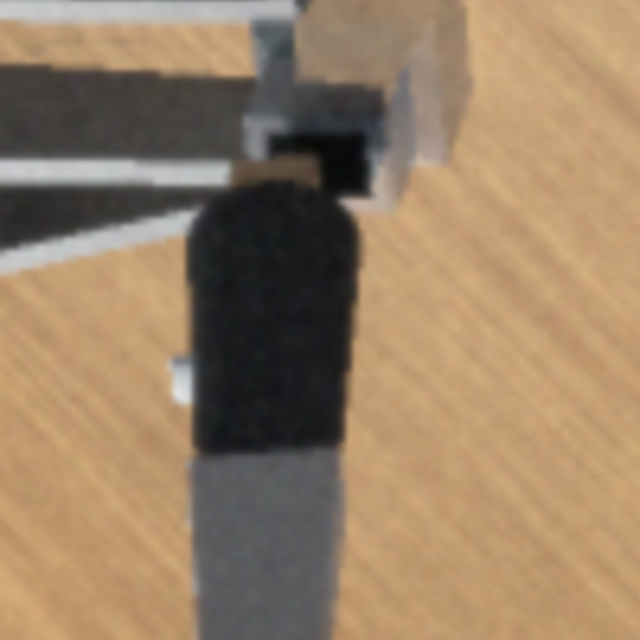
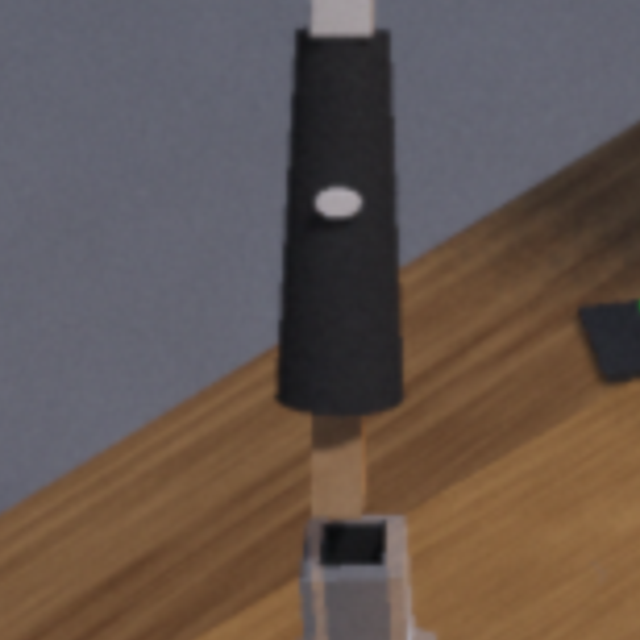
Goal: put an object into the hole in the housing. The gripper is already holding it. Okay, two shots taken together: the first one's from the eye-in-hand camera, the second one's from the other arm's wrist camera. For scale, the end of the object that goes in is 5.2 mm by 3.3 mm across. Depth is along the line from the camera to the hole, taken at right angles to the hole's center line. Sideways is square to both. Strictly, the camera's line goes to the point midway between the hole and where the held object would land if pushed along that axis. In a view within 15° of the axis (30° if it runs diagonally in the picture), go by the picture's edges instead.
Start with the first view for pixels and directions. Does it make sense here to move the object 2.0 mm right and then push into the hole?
Not yet. Swing the object's rear end 11 degrees left, pivoting on its tip. Then make that move, and slide it straight in.
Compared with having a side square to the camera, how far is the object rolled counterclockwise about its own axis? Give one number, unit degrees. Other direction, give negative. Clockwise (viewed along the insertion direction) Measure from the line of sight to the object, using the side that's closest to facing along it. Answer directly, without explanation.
7
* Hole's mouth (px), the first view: (318, 165)
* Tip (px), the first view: (275, 181)
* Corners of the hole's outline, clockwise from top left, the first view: (267, 135), (363, 135), (369, 195), (274, 195)
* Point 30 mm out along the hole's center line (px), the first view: (214, 410)
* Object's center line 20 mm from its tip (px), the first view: (270, 361)
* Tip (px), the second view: (338, 507)
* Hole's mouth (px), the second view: (353, 543)
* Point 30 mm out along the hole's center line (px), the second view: (320, 119)
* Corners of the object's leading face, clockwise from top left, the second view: (316, 496), (364, 497), (361, 519), (311, 518)
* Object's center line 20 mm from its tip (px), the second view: (341, 209)
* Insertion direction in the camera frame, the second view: [0.07, 0.97, 0.25]
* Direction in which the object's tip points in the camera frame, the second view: [-0.01, 1.00, 0.08]
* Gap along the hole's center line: 3.6 mm
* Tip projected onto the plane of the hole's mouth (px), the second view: (342, 556)
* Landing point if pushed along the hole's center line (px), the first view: (286, 155)
